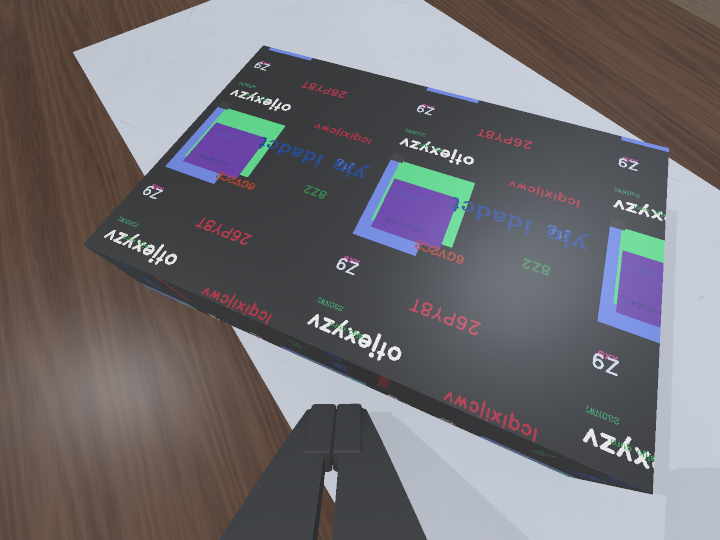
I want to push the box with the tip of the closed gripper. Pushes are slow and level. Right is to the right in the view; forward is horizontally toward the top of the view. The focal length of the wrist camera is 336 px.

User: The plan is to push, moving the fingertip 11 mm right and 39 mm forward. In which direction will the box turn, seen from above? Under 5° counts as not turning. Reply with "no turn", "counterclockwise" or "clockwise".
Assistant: no turn

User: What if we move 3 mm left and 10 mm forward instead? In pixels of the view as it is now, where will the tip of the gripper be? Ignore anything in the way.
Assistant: [330, 380]

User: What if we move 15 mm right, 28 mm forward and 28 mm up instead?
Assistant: [385, 300]

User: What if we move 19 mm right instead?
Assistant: [396, 412]
